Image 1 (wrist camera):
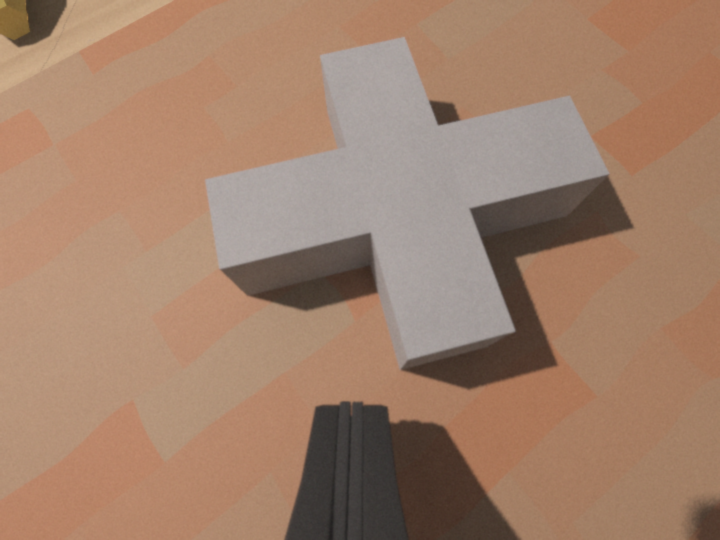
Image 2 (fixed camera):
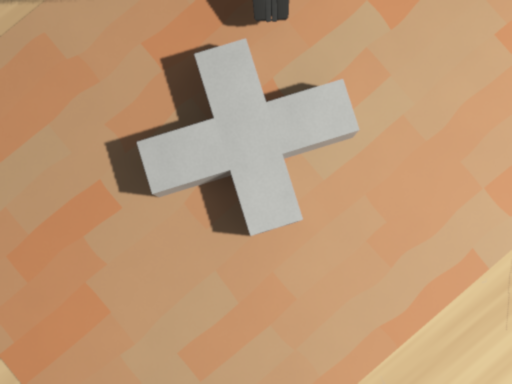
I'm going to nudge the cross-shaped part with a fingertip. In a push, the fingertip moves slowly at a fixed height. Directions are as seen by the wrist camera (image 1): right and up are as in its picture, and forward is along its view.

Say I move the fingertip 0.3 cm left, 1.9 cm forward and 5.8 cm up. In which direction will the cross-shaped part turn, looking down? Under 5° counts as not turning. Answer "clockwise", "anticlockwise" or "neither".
clockwise

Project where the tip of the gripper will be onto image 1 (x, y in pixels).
[342, 163]

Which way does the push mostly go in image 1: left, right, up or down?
up

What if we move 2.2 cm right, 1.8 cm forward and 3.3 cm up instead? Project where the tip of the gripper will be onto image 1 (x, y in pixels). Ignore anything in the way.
[442, 263]

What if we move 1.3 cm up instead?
[352, 358]

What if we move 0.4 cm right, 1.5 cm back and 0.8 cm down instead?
[375, 502]

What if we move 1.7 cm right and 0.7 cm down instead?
[434, 456]
